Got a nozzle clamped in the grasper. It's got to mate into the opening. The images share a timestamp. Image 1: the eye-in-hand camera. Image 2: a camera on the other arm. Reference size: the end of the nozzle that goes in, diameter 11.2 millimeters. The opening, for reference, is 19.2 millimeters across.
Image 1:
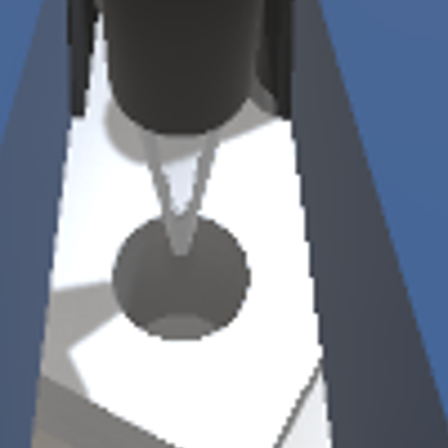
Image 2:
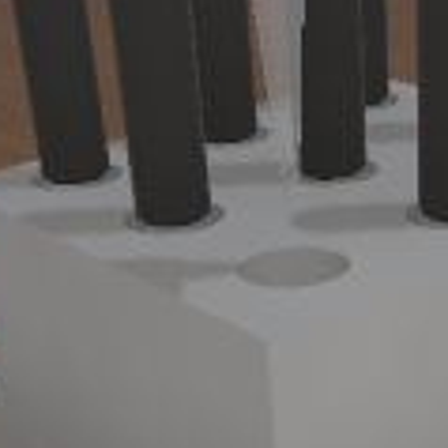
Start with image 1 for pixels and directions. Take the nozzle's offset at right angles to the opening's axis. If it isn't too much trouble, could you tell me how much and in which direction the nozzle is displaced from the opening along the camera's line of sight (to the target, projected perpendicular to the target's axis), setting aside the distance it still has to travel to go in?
1.2 mm away from the camera
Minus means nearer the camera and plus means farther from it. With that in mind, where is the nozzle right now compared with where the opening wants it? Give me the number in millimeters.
+1.2 mm
